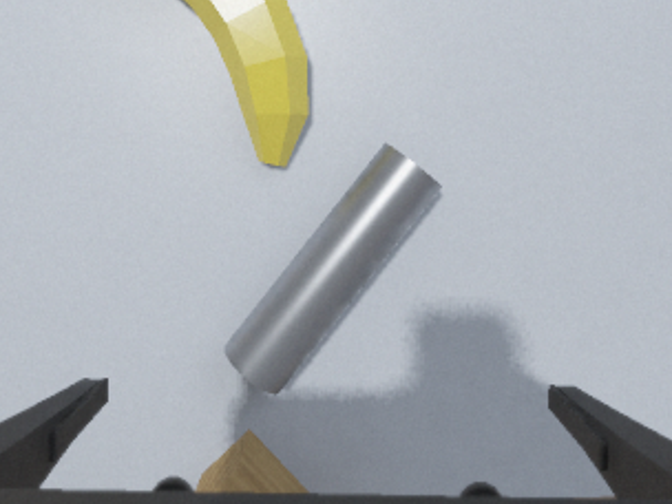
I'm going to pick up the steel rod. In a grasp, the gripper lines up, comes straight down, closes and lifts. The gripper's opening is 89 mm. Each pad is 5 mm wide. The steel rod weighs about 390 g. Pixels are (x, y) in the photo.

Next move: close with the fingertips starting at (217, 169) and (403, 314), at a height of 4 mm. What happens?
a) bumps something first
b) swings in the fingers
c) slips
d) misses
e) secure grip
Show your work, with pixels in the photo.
Way in: clear.
The fingers overlap it by 22 mm from their tips.
Width at the pads: 25 mm
Once gripped, the pads press on it head-on.
Weight: about 390 g
Center of mass: (332, 266), 1 mm horizontally from the middle of where it's gripped
The pads can hold that.
Answer: e
